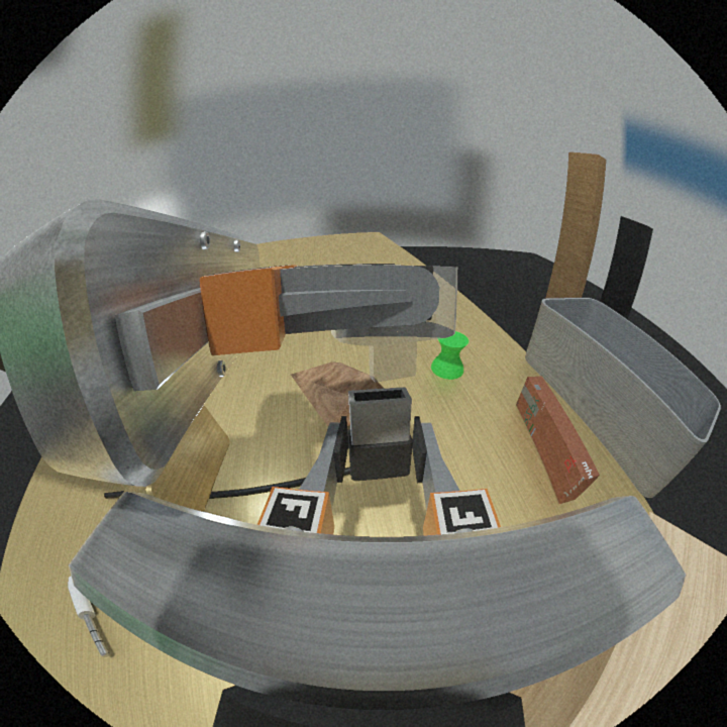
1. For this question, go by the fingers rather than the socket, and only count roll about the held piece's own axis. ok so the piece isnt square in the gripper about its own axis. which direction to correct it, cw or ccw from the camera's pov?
cw
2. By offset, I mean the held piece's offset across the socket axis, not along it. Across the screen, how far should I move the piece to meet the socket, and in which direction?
5.4 mm to the left
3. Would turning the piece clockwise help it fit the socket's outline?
Yes.
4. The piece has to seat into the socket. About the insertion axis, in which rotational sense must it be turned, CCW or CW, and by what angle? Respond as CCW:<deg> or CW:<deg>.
CW:12.1
